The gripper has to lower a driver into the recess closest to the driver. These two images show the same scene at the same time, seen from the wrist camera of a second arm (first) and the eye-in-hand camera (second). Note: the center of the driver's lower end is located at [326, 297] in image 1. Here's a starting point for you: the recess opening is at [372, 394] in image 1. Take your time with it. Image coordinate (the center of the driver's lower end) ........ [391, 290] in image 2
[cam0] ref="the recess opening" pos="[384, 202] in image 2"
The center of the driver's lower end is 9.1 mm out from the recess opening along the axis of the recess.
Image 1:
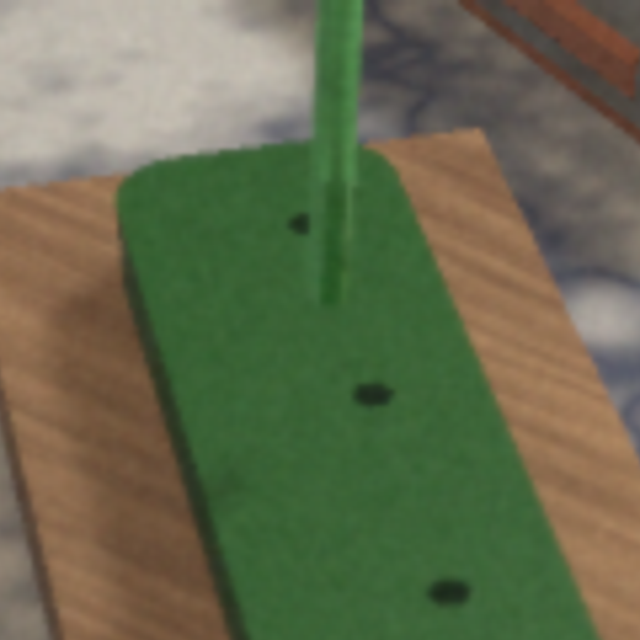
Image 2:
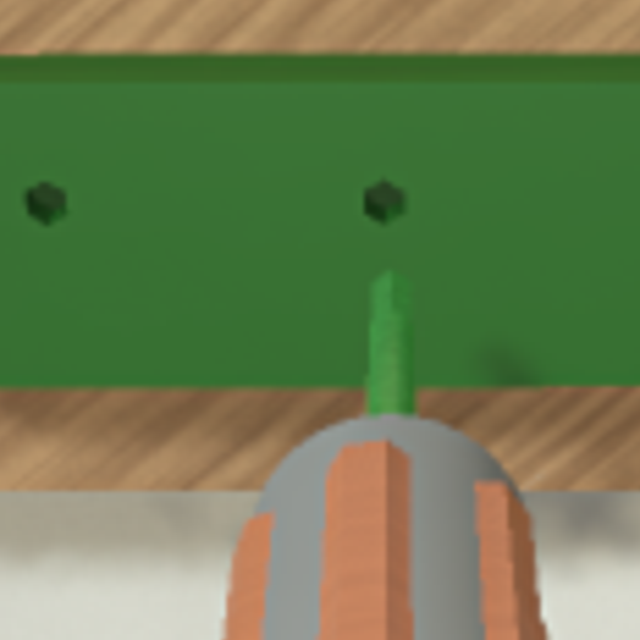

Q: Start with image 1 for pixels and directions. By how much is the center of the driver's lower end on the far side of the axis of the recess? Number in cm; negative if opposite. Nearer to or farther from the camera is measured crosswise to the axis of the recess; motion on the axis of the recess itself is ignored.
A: -0.14
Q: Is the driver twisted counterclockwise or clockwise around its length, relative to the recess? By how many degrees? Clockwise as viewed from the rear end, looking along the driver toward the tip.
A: Unclear from this view: somewhere between 26.0° clockwise and 4.0° counterclockwise. A closer look or another angle would help.
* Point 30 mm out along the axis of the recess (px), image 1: [365, 6]
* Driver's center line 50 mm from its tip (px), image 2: [391, 537]
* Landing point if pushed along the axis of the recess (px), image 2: [395, 247]
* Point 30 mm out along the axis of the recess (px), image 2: [369, 351]
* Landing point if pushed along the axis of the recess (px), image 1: [329, 406]
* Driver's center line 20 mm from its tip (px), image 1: [338, 33]
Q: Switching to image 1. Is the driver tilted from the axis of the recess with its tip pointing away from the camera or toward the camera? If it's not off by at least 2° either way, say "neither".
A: neither
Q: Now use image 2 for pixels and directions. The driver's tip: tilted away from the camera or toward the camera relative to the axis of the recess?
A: Away
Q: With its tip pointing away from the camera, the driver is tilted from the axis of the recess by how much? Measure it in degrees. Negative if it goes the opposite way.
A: 3.8
